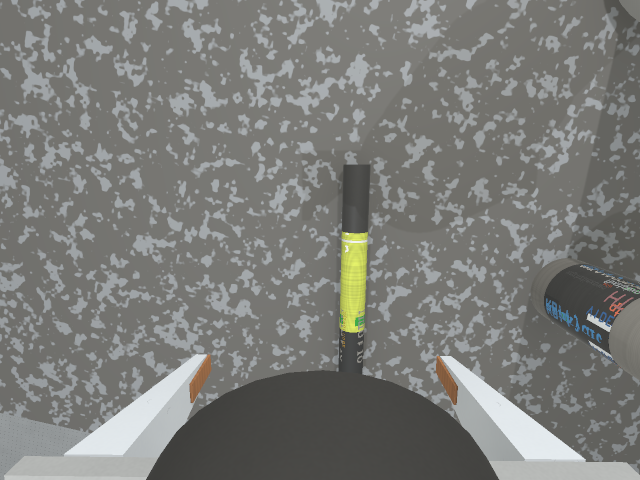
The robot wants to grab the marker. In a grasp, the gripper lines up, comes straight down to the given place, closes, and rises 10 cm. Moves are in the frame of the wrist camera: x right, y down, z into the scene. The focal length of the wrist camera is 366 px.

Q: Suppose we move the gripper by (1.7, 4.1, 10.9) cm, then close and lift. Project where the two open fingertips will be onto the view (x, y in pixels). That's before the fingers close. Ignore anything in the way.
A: (284, 368) and (409, 369)

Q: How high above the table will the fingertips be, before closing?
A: 0.7 cm

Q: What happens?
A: It's held firmly, and lifts cleanly.
